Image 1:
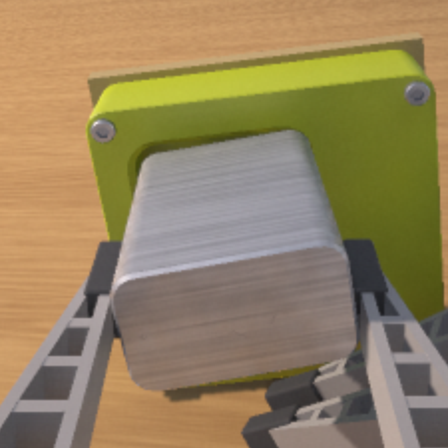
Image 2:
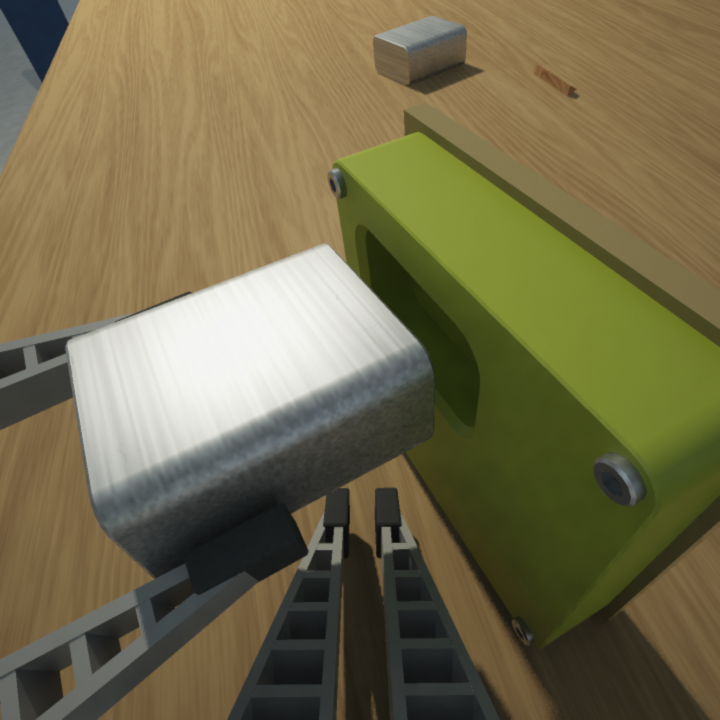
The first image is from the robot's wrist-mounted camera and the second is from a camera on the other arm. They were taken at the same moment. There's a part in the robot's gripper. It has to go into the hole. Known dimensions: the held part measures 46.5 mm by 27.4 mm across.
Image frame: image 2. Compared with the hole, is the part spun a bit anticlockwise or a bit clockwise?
anticlockwise
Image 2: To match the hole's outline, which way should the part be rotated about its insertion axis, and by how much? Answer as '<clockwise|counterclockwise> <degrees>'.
clockwise 3
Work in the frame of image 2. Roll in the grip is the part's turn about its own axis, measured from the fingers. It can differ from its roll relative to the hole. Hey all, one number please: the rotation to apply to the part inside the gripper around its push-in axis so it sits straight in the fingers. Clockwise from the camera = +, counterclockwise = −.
10°
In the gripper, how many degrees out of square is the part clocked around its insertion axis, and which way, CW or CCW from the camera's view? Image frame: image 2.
10° CCW
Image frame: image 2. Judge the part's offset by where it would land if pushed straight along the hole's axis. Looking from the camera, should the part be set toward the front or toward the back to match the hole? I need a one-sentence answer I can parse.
It should be set toward the back.
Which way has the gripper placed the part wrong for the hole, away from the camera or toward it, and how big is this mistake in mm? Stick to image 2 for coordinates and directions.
Toward the camera, 6 mm.
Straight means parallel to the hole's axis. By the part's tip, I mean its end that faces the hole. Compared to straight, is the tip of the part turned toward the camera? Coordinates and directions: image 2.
No
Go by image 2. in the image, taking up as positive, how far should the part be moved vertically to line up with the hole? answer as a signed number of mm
-2 mm
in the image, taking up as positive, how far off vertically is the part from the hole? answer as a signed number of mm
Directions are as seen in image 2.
+2 mm
